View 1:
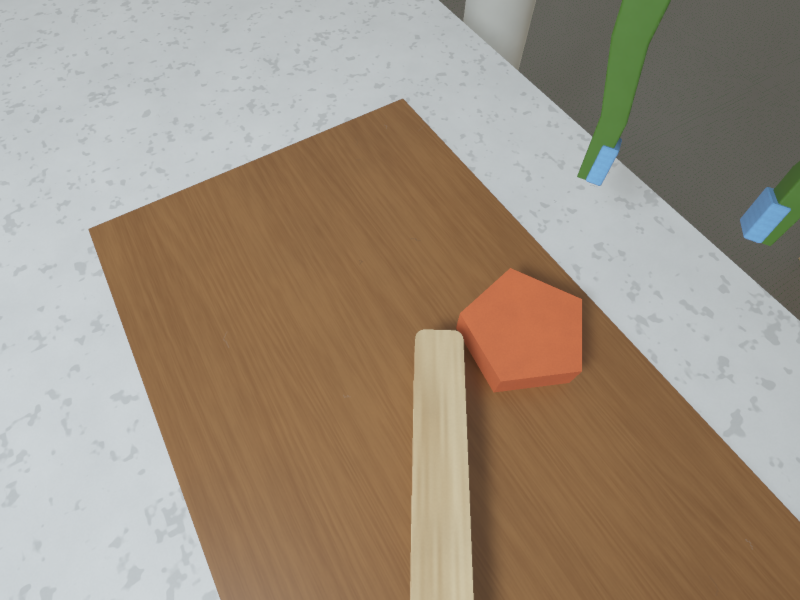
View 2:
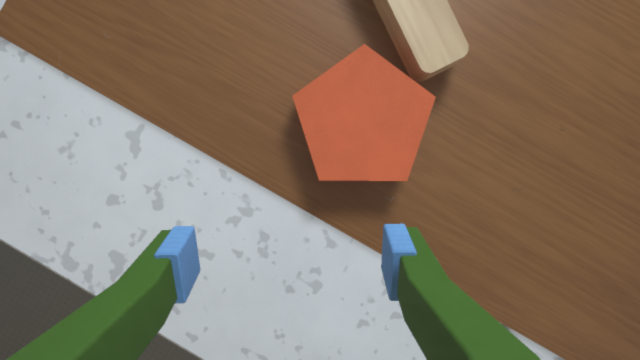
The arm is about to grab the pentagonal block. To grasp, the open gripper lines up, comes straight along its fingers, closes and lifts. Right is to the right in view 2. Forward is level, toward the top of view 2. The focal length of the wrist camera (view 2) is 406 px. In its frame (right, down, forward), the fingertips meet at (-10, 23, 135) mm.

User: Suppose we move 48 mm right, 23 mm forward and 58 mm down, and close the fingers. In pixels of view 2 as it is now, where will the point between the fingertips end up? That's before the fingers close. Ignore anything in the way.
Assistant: (400, 176)

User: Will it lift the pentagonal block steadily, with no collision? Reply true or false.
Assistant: false

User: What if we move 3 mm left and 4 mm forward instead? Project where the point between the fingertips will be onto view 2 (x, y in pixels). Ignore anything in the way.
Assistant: (281, 237)

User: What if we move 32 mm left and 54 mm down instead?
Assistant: (229, 225)

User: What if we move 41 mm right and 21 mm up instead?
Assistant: (431, 262)

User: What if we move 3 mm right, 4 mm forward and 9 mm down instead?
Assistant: (301, 230)
